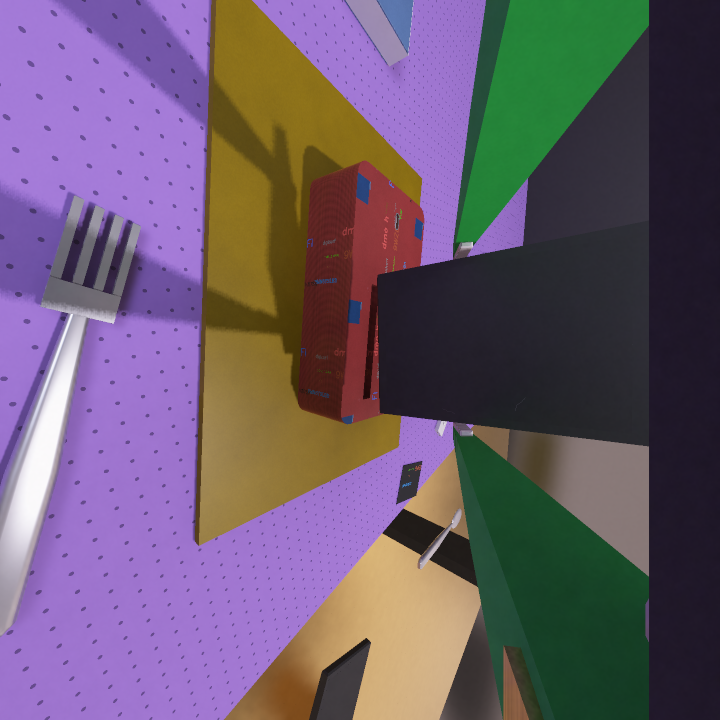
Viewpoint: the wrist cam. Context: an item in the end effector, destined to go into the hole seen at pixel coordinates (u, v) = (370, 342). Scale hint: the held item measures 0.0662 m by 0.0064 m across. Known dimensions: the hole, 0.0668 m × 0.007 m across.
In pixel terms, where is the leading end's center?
(380, 344)

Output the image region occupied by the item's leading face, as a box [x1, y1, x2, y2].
[377, 278, 383, 410]

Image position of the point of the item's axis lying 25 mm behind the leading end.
(428, 342)

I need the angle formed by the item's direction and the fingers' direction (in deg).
63.1

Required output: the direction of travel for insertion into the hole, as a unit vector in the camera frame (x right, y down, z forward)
[-0.79, -0.11, 0.61]

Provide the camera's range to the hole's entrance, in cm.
17.4 cm

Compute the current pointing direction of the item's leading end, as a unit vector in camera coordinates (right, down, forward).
[-0.81, 0.00, 0.58]

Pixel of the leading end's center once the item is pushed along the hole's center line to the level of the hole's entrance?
(348, 341)

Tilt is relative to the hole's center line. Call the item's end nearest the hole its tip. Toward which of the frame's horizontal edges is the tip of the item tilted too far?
Toward the bottom edge

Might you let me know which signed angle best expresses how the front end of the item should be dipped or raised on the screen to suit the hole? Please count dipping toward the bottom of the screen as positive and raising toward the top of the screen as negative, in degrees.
-6.3°

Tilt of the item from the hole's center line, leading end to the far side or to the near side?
Near side

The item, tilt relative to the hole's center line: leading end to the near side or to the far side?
Near side

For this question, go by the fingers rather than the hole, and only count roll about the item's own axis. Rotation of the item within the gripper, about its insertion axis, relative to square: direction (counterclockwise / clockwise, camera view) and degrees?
counterclockwise, 1.9°

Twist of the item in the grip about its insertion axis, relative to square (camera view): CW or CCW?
CCW

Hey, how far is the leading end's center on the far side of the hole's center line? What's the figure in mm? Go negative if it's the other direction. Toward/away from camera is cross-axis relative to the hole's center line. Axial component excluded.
-20.7

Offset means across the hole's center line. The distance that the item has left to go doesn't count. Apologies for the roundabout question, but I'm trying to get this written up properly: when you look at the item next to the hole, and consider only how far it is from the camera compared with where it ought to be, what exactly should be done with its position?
Move it farther from the camera

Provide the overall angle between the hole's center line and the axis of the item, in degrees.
6.6
